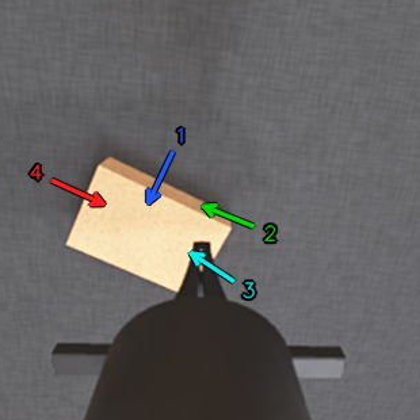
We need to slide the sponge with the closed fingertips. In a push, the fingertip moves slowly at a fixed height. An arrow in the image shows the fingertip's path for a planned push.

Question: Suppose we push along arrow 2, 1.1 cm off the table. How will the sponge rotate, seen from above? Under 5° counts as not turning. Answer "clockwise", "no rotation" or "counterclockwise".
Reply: counterclockwise

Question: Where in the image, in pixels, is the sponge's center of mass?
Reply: [151, 228]

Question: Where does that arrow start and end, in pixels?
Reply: From [252, 226] to [203, 206]
